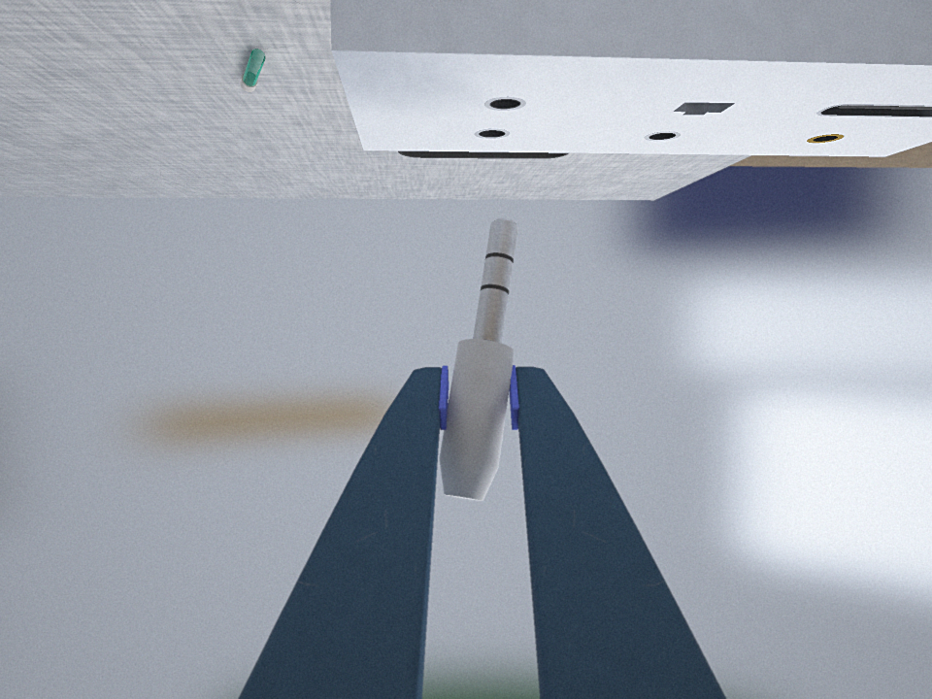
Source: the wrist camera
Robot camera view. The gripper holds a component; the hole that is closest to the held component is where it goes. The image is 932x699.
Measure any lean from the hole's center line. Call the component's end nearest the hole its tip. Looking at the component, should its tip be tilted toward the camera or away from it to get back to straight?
toward
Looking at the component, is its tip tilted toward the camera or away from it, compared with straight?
away
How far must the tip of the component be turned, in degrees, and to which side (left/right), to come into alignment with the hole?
8 degrees, left
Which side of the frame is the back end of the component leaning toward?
Left
